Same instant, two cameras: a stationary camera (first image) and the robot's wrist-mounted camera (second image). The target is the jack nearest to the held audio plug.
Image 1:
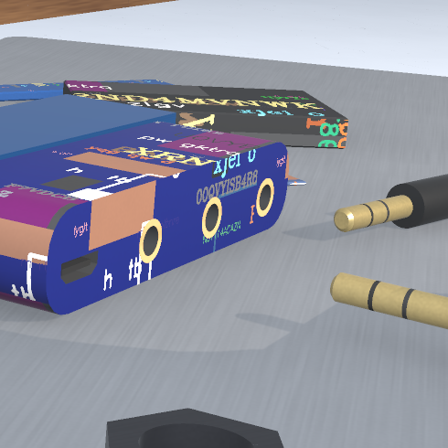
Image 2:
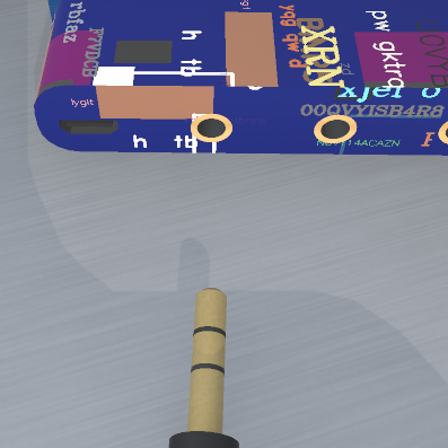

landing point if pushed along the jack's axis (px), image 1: (150, 244)
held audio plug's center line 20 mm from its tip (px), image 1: (424, 307)
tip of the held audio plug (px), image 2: (211, 292)
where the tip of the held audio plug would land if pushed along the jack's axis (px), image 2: (211, 130)
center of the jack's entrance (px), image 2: (211, 128)
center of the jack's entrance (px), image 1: (150, 240)
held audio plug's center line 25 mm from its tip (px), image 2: (205, 414)
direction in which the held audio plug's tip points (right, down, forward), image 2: [0.07, -0.78, 0.62]
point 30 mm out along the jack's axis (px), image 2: (211, 229)

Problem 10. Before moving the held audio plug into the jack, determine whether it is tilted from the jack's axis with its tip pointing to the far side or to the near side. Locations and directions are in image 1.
far side

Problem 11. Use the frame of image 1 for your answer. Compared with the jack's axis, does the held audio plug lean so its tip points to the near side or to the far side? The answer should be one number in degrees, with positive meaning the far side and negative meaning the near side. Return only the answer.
2
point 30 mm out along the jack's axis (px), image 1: (270, 267)
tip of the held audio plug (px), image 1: (334, 285)

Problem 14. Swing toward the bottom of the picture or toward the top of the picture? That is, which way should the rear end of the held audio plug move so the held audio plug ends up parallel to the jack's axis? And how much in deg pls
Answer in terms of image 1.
up, 1°

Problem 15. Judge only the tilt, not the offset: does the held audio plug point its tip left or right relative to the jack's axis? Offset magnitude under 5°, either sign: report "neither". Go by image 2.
neither
